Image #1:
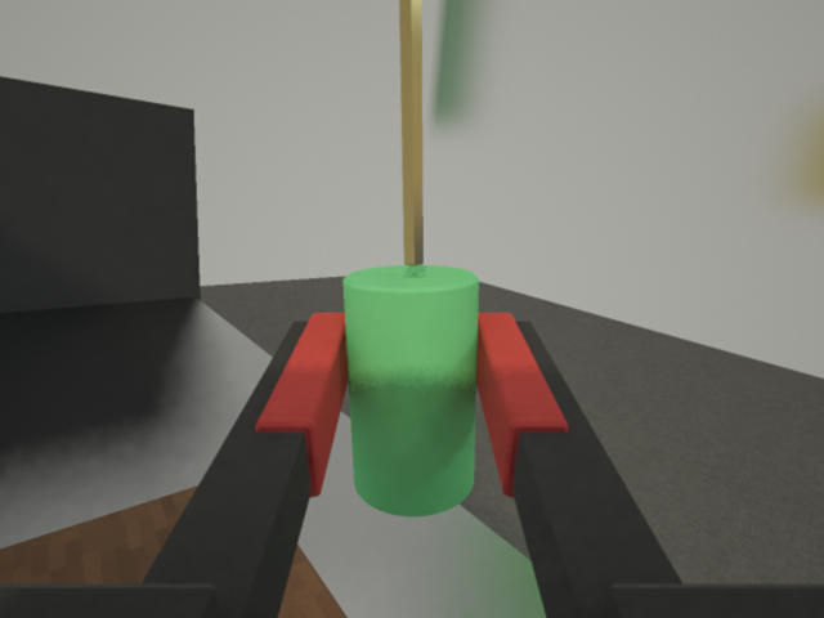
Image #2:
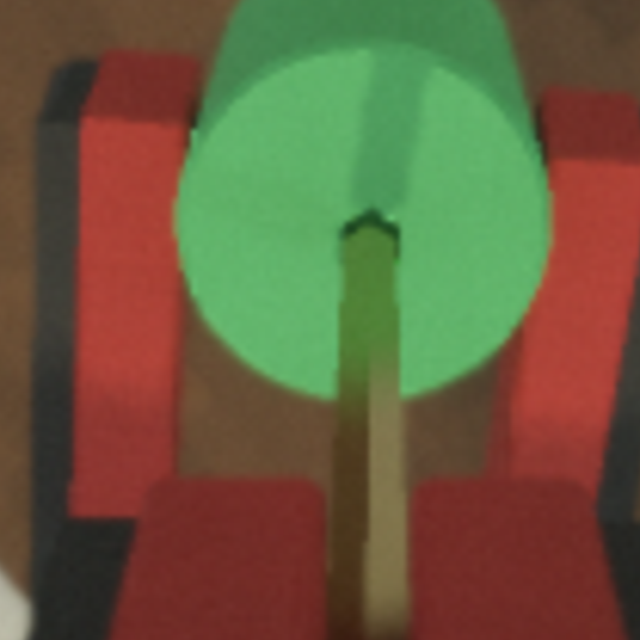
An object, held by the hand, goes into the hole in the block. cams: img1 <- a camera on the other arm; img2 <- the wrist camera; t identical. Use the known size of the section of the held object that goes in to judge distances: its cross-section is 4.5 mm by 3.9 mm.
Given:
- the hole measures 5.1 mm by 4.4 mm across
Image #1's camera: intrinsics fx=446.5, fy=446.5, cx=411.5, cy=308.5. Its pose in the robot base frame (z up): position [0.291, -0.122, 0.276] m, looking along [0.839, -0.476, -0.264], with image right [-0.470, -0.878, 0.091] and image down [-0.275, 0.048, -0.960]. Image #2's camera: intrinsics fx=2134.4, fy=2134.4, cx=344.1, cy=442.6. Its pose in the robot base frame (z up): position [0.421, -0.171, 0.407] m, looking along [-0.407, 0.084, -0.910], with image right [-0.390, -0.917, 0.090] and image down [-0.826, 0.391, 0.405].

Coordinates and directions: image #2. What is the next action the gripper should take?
It's lined up and straight, so push it straight in.

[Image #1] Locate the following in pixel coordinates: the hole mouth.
[413, 275]

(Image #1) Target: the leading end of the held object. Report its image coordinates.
[413, 264]

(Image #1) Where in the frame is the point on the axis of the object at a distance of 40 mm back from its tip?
[410, 43]

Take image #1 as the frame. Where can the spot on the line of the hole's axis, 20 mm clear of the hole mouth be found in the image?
[412, 173]

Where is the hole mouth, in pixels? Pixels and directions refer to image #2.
[369, 243]

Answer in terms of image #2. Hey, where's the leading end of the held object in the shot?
[369, 253]

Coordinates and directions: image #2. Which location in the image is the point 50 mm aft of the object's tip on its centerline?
[367, 550]

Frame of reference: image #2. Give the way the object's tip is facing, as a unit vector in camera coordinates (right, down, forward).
[0.01, -0.39, 0.92]

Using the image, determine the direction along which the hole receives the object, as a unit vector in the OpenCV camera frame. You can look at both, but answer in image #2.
[0.01, -0.39, 0.92]

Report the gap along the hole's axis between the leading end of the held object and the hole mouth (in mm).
2.3 mm

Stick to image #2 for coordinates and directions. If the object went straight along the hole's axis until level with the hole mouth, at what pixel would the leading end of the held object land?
[369, 243]

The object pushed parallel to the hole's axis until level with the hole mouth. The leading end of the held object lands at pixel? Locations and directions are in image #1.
[413, 275]
